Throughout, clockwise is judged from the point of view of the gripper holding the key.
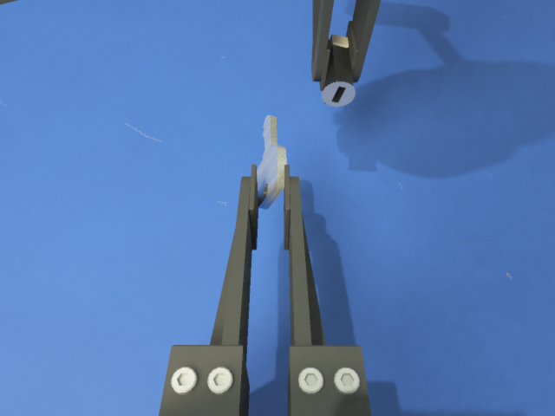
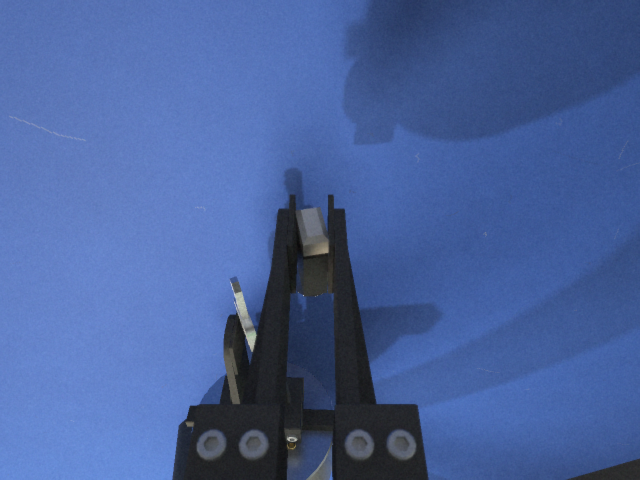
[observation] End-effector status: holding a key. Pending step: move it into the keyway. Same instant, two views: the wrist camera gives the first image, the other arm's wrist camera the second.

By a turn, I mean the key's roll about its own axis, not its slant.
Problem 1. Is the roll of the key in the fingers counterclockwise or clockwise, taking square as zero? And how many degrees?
Clockwise, 25.4°
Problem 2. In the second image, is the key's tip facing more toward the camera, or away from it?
Toward
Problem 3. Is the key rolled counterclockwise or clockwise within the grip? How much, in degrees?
Clockwise, 25.4°
